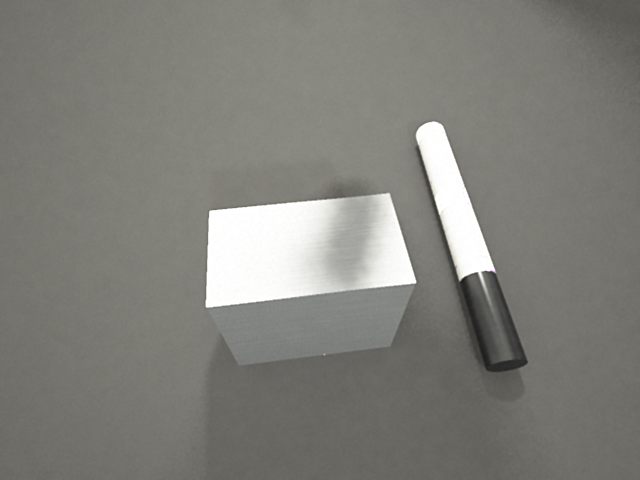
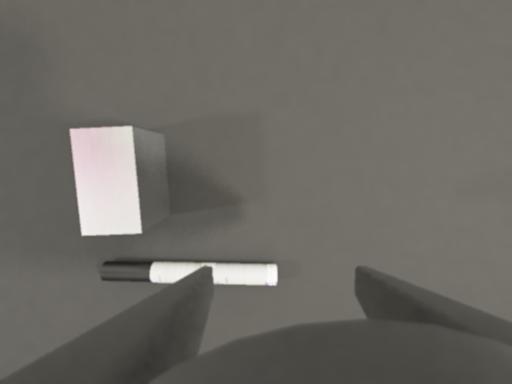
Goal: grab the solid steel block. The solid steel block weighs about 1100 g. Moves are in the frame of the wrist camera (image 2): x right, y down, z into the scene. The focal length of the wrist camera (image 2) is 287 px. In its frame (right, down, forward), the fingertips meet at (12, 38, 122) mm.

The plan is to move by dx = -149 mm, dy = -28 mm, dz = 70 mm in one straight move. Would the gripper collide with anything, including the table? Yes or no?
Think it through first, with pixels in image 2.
Path of the gripper's tip: (284, 280) to (52, 207)
Height above the table: 116 mm to 45 mm
After 136 mm, a finger hits the solid steel block at (131, 225).
Answer: Yes
